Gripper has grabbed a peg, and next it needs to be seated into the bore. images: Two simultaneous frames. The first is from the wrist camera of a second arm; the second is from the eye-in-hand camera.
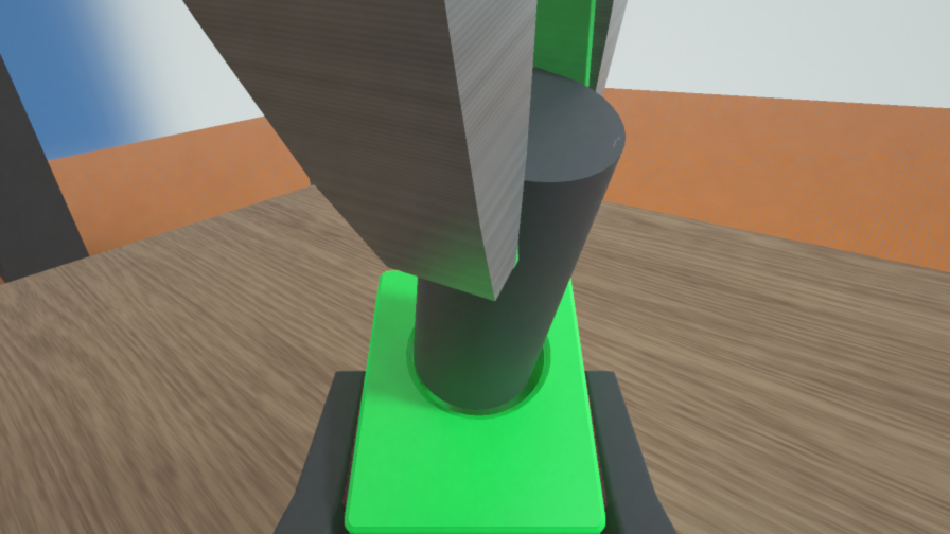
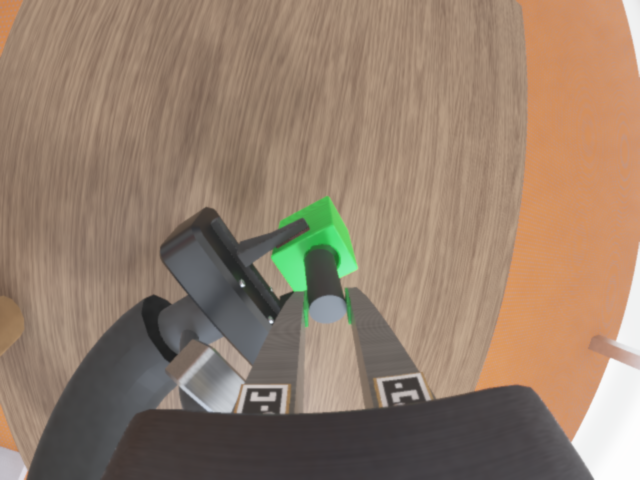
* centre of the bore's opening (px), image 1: [478, 350]
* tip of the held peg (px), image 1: [473, 353]
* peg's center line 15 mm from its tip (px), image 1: [485, 301]
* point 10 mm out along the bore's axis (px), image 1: [479, 318]
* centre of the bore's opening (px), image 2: [322, 260]
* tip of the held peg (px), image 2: [319, 262]
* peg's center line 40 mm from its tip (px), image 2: [326, 301]
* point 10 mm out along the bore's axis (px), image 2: [322, 268]
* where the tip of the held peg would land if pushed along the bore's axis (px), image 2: [319, 260]
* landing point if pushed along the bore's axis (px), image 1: [473, 358]
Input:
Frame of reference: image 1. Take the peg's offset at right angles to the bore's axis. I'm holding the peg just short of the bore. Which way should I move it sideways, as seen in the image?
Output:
Right.
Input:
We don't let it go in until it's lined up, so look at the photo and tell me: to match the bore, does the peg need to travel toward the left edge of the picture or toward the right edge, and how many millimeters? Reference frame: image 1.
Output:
Toward the right edge, 1 mm
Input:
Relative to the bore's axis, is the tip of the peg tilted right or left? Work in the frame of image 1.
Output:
left
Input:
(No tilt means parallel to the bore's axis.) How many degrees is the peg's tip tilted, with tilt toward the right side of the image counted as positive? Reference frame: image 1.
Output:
-7°
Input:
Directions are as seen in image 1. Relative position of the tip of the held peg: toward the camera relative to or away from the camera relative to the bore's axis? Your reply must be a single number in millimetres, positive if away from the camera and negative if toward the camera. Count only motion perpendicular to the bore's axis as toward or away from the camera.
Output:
-2
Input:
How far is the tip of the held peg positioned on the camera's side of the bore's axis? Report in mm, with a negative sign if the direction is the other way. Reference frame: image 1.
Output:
2
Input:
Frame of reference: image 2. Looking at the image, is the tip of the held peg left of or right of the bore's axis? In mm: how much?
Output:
left, 2 mm
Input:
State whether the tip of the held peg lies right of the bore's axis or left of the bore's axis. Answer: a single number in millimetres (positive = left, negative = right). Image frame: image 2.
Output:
2
